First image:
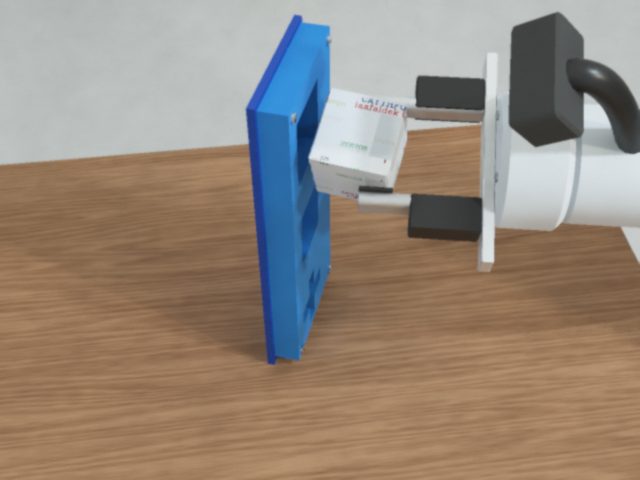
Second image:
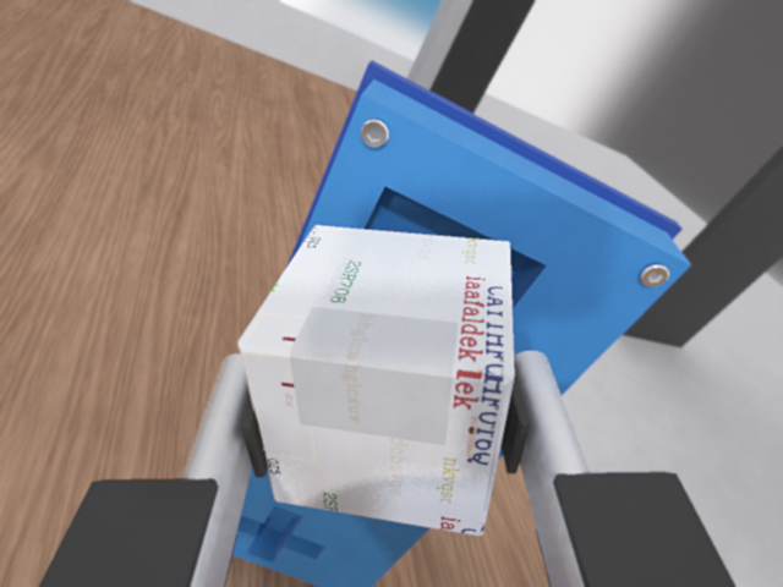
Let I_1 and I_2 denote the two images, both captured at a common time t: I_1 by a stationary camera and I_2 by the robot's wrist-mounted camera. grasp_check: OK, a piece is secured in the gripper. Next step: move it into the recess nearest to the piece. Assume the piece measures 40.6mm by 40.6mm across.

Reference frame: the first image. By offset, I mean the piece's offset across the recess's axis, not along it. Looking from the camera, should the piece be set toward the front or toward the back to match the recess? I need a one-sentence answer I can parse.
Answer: It should be set toward the back.

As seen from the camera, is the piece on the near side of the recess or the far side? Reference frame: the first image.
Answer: near

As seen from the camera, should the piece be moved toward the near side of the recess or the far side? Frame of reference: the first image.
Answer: far

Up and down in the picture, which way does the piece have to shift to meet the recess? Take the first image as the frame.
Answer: Up

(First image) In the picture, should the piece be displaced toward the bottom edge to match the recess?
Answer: No

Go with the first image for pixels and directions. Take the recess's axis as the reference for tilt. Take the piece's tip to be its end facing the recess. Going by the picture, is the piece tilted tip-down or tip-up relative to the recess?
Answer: tip-up

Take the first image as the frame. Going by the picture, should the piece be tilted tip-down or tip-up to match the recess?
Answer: tip-down

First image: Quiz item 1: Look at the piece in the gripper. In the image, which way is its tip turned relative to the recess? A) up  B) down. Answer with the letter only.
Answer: A
